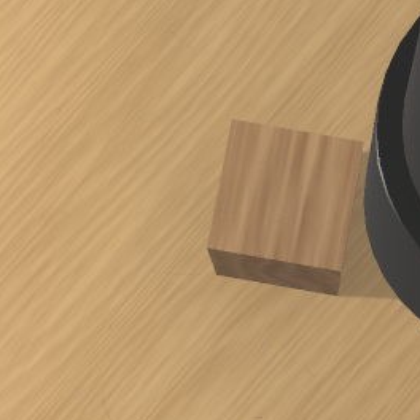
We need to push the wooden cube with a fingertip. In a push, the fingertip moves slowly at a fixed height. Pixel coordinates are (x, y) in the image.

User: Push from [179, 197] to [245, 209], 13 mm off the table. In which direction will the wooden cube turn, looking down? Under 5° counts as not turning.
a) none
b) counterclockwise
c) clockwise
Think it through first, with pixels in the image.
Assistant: In the image, it goes mostly right.
The center of mass is at [287, 211]. Projected to the push's height, it's at [287, 217].
The push's line passes through the center of mass.
Pushing right, through the center of mass, slides it with almost no turn.
Answer: a
